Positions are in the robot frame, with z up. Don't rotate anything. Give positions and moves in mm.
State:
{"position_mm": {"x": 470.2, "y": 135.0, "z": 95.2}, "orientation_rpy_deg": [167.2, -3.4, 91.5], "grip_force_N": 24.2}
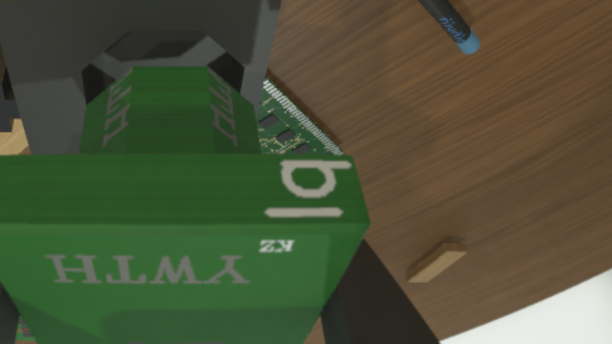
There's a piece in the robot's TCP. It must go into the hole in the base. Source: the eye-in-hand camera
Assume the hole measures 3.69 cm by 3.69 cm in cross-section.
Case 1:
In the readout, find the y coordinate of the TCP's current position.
135.0 mm
